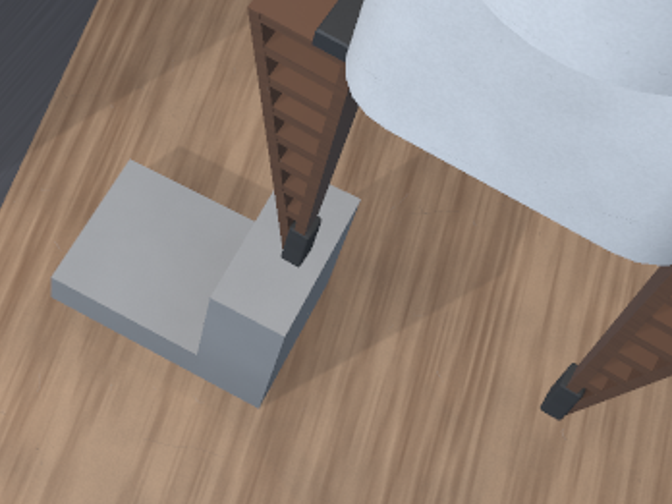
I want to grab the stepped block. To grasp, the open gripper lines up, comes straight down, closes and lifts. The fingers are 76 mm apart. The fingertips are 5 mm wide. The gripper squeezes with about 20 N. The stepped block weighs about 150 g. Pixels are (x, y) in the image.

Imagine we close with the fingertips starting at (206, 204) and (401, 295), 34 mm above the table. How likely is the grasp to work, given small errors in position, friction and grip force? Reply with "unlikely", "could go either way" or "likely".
likely
